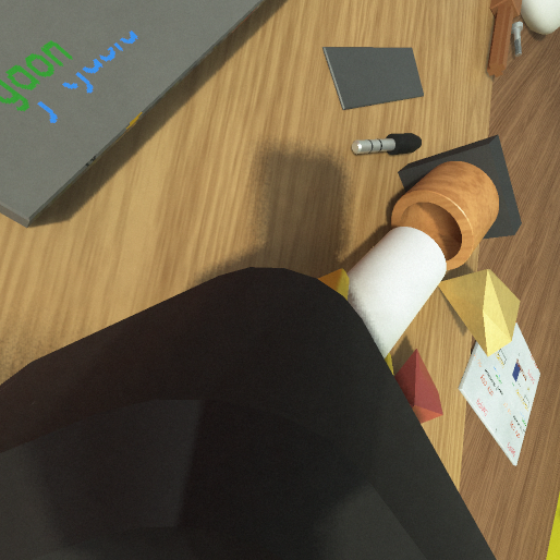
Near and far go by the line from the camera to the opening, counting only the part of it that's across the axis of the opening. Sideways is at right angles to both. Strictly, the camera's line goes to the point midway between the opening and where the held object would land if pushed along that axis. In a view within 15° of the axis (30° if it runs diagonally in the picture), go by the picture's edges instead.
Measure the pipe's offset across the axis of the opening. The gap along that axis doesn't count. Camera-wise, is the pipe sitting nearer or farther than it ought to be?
nearer
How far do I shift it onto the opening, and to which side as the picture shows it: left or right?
1.9 mm to the left
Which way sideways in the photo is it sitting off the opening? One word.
right
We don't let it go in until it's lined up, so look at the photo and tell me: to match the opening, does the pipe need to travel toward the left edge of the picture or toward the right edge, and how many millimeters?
Toward the left edge, 1.9 mm
